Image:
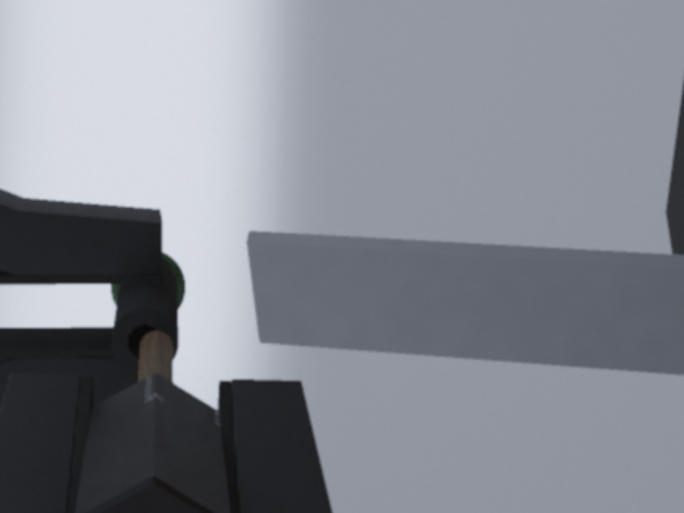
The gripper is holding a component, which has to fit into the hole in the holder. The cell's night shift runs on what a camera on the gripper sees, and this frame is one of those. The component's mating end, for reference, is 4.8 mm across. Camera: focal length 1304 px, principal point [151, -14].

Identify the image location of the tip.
[156, 347]

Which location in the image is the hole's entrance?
[145, 342]

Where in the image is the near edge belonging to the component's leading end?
[157, 331]

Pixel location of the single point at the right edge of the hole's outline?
[162, 342]

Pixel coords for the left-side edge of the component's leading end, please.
[140, 346]

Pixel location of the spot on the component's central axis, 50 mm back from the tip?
[153, 481]

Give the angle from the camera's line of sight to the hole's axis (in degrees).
16°

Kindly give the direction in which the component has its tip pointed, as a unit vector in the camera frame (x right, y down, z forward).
[0.01, -0.02, 1.00]

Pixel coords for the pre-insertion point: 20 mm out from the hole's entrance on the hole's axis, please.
[142, 385]

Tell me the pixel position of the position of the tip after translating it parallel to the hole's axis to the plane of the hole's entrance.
[156, 343]

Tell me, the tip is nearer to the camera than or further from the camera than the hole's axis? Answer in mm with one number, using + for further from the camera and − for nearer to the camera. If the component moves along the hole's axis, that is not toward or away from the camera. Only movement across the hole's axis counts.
0

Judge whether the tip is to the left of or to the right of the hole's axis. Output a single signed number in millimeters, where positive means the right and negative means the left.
2

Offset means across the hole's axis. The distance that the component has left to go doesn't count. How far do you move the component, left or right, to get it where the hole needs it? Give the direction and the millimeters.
2 mm left
